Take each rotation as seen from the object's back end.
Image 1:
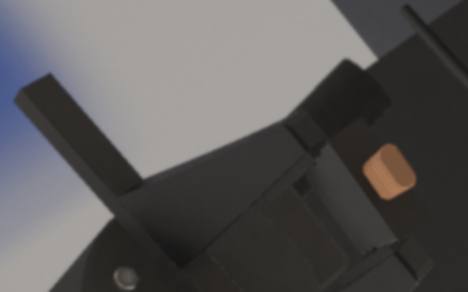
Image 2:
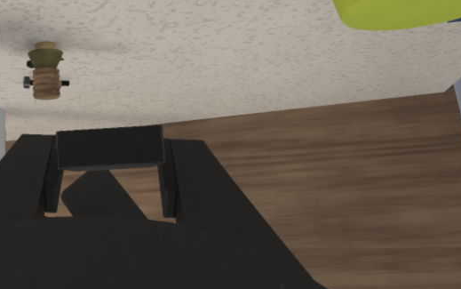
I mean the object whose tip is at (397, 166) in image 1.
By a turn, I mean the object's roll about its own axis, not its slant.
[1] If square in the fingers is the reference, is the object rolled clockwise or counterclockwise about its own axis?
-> counterclockwise

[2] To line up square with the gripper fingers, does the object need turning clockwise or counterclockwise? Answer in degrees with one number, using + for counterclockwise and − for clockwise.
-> -5
